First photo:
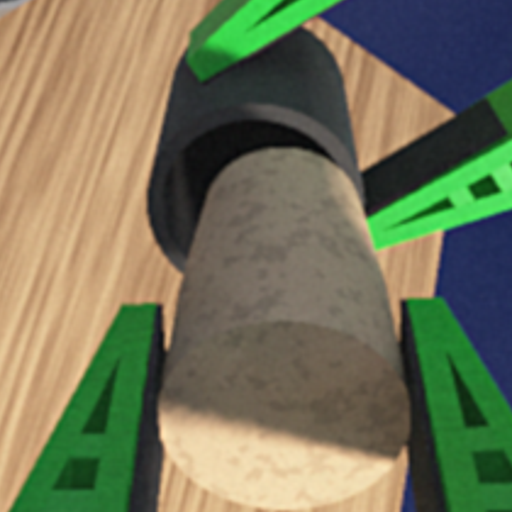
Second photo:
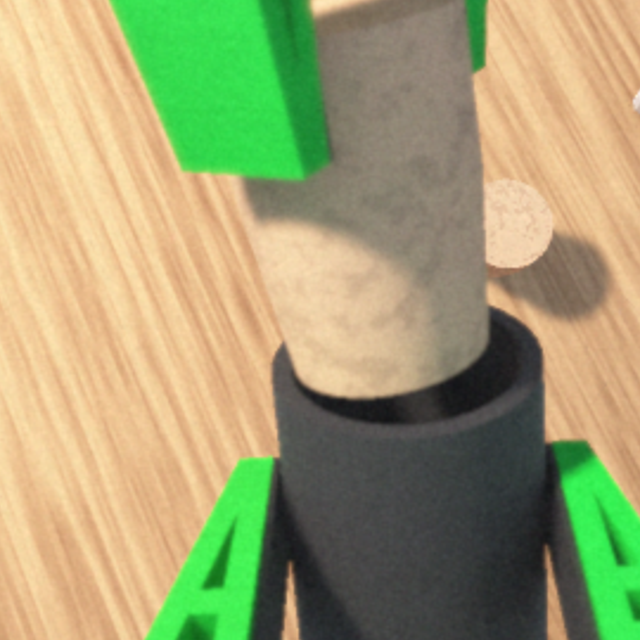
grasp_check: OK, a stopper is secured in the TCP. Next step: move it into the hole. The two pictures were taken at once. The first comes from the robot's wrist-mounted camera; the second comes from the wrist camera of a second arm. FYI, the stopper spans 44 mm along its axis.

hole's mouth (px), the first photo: (254, 205)
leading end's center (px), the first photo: (282, 213)
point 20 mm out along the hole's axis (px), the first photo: (253, 268)
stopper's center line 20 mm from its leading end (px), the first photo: (283, 295)
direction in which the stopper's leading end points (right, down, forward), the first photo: [0.02, -0.43, 0.90]
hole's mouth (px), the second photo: (406, 357)
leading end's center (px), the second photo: (391, 346)
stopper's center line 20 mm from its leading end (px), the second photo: (364, 201)
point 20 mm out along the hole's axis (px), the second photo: (398, 220)
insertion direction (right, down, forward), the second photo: [0.06, 0.94, 0.33]
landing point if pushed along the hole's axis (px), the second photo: (393, 375)
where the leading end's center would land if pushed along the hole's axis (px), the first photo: (282, 201)
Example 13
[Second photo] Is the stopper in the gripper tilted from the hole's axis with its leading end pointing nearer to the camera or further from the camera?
nearer
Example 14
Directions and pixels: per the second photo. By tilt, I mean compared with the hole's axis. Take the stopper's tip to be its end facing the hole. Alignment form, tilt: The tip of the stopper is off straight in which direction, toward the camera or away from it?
The tip is off straight by 5° toward the camera.
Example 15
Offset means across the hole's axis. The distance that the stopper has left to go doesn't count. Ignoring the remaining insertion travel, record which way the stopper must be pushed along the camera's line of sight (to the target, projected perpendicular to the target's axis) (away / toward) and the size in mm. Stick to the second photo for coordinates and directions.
Away, 4.2 mm
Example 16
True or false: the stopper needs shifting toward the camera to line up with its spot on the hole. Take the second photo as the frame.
False
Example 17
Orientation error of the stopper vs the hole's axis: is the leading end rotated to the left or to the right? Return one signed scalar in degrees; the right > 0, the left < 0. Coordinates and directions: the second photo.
6
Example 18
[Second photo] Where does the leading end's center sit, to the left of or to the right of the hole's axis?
left
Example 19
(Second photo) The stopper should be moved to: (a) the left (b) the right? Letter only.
b
